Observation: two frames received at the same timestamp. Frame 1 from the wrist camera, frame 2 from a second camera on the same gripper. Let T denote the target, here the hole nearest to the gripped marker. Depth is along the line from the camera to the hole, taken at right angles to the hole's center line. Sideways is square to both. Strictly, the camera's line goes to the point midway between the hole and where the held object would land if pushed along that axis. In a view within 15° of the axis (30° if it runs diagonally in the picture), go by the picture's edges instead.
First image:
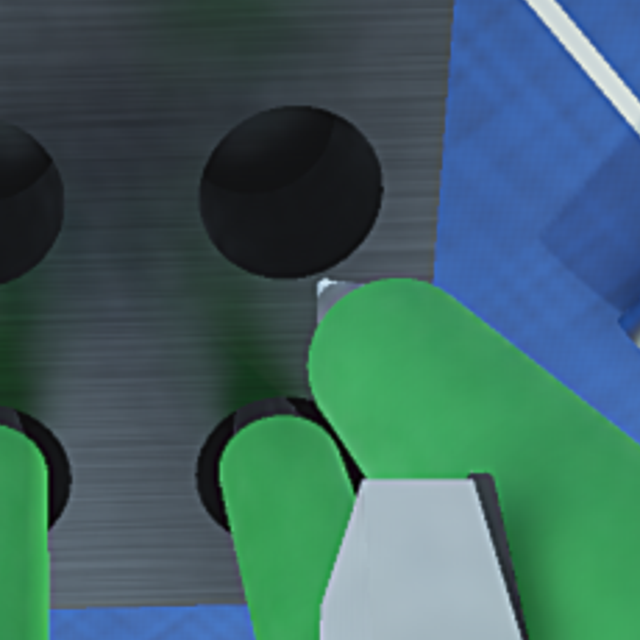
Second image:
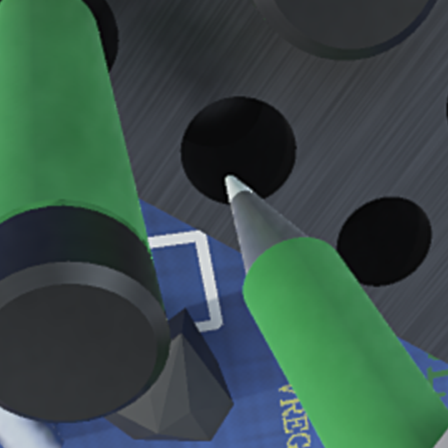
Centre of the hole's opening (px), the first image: (290, 194)
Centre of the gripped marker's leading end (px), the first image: (324, 286)
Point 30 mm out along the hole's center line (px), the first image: (350, 321)
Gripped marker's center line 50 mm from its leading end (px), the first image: (503, 480)
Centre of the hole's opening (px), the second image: (239, 152)
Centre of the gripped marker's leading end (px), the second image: (230, 179)
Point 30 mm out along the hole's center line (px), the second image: (283, 239)
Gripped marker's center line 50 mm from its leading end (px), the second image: (378, 416)
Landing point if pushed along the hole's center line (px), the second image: (214, 144)
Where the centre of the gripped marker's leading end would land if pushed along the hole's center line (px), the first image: (299, 233)

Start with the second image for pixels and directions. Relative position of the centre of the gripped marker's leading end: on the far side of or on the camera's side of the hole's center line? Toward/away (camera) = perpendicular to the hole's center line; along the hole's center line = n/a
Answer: Camera's side

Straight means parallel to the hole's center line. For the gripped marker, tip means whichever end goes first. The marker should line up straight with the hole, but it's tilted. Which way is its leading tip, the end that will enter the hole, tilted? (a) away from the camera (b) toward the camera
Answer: b

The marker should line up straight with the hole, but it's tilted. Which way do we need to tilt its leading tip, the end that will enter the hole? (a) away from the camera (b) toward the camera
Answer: a

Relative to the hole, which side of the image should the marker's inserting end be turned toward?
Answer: Right

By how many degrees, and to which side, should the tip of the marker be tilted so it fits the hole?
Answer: 4° to the right

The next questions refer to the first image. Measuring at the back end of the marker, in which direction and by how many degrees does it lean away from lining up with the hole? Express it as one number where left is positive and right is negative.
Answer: -5°

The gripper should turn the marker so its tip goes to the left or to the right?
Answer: So the tip goes to the right.
